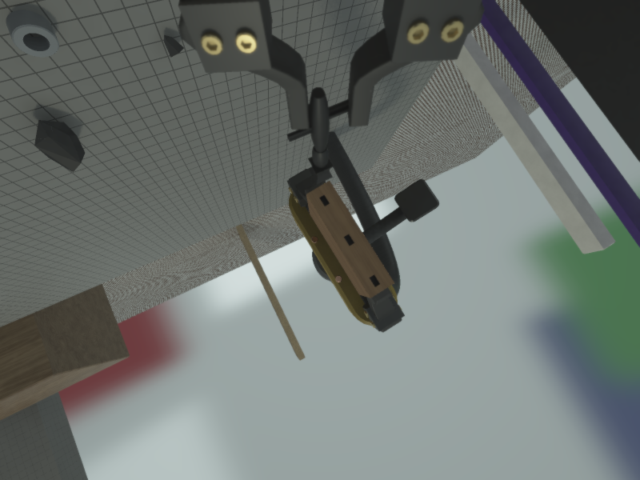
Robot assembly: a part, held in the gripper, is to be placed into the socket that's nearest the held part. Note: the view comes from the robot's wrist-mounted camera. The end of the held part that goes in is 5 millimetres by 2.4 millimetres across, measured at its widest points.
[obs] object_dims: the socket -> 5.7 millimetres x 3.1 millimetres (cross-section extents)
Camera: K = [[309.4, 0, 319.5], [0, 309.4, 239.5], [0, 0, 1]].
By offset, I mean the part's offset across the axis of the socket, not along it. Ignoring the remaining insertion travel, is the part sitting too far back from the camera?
Yes.
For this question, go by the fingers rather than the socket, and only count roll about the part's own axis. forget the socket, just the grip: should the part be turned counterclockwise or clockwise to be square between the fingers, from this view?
clockwise
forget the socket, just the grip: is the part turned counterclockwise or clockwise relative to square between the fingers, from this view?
counterclockwise
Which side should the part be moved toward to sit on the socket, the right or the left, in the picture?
right
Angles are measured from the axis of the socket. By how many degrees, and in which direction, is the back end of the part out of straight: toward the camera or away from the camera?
9°, away from the camera
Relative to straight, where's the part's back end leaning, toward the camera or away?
It's leaning away from the camera.
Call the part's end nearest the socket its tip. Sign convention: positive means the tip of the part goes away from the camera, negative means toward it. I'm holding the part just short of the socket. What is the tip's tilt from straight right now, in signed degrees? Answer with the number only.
-9
